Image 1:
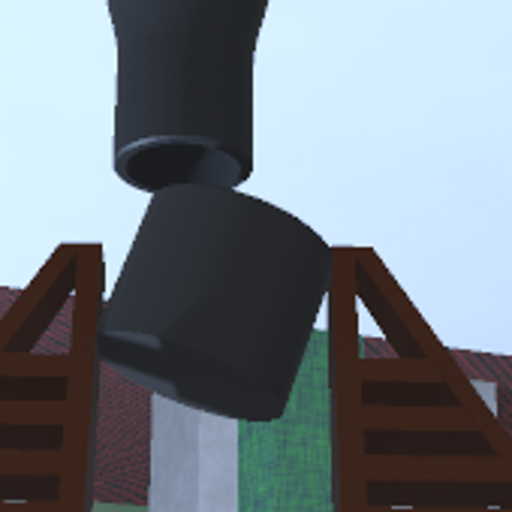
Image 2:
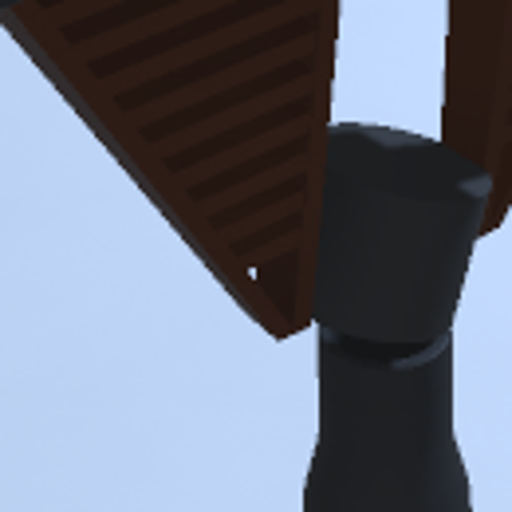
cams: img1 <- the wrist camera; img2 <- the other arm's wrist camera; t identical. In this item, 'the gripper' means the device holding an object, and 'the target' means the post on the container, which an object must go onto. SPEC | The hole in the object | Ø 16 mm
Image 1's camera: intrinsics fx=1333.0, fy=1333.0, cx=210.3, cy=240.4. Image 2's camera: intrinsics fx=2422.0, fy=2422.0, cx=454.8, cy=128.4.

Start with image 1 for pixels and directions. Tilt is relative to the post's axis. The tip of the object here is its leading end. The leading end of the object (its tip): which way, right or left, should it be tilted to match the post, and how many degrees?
Left, 19°
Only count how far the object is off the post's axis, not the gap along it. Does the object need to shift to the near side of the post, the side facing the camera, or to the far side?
far
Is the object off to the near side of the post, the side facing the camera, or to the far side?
near
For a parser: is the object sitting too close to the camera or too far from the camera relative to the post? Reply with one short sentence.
It is too close to the camera.
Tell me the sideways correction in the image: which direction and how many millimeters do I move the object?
Left, 5.9 mm
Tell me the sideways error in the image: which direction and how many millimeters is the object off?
Right, 5.9 mm
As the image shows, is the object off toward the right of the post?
Yes
